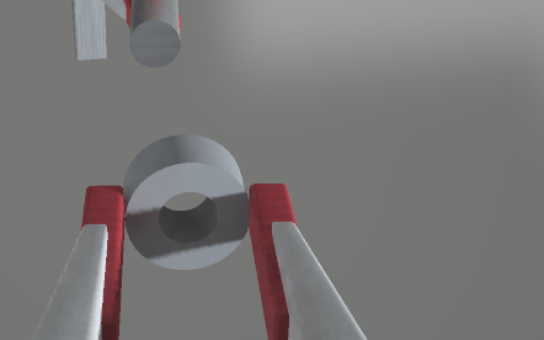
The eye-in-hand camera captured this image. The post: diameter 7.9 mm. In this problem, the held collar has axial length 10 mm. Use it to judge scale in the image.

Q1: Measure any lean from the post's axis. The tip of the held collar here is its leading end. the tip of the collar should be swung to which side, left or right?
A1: right
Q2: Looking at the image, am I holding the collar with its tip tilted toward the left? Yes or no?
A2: Yes
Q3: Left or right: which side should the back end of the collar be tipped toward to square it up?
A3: Left
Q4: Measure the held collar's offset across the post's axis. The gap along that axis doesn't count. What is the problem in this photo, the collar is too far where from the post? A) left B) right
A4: B
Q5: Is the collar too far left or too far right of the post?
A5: right
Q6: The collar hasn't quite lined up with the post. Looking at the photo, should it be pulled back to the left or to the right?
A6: It should be pulled back to the left.
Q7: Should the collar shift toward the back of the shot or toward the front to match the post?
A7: Toward the front
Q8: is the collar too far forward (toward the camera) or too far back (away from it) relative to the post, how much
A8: too far back, 25.1 mm
